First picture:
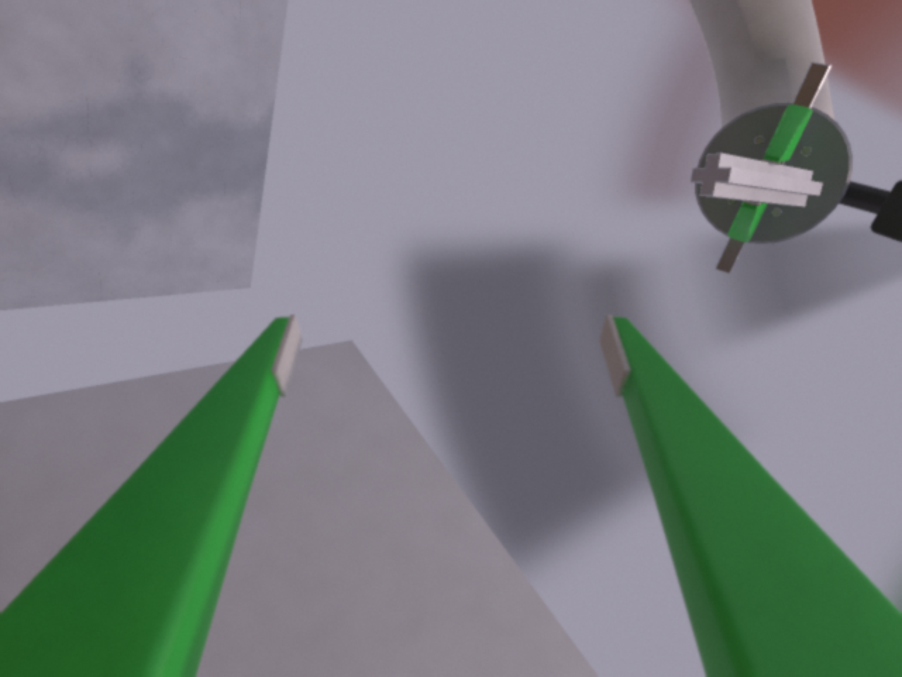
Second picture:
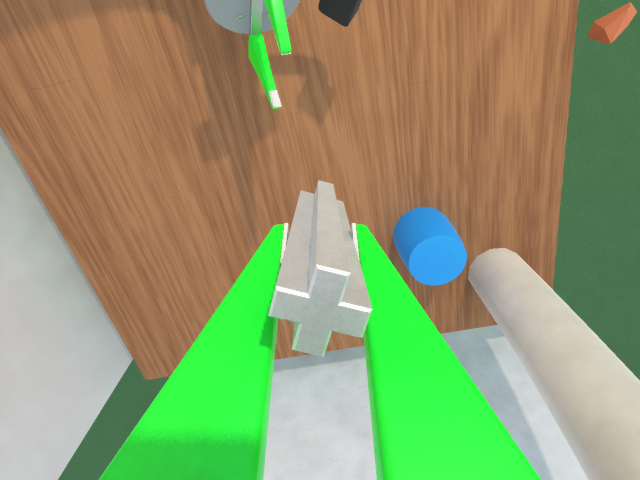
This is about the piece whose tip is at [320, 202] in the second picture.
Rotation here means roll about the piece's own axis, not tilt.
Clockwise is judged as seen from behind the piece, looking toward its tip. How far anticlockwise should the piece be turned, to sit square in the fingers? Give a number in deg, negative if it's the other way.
+15

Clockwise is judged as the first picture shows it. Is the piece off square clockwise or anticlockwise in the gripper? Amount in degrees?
Anticlockwise, 15°

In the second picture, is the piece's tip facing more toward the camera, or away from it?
Away

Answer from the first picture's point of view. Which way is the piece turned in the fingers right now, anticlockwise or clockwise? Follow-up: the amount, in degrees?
Anticlockwise, 15°

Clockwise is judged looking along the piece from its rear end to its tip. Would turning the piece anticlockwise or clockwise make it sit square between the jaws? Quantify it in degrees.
Anticlockwise, 15°
